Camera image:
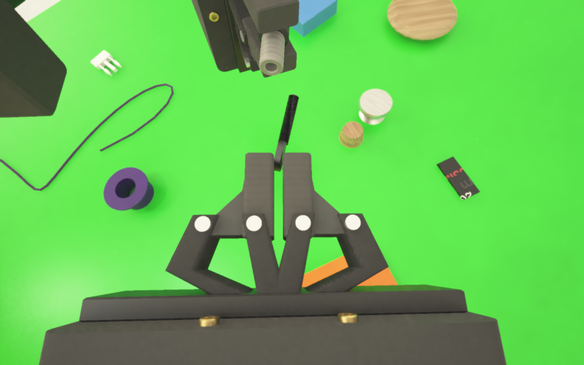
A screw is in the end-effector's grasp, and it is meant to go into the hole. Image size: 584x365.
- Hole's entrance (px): (271, 67)
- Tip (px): (293, 96)
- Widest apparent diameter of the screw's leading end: 11 px
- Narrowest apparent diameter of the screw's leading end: 5 px
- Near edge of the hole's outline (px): (271, 63)
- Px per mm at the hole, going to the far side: 1.9
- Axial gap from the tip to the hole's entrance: 11 mm
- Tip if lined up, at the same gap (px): (269, 93)
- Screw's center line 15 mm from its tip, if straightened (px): (292, 132)
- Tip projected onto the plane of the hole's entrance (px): (295, 71)
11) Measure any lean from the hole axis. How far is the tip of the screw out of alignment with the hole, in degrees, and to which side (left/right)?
9.6 degrees, right
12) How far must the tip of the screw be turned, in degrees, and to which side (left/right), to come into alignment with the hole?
9.6 degrees, left
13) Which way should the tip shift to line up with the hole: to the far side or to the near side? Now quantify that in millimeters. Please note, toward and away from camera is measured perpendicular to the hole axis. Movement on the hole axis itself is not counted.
1 mm to the near side
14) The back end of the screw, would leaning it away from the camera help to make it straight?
No
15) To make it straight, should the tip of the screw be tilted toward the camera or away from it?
The tip should be tilted 12.2° away from the camera.
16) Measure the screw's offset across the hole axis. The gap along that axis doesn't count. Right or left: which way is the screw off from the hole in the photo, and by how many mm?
Right, 9 mm
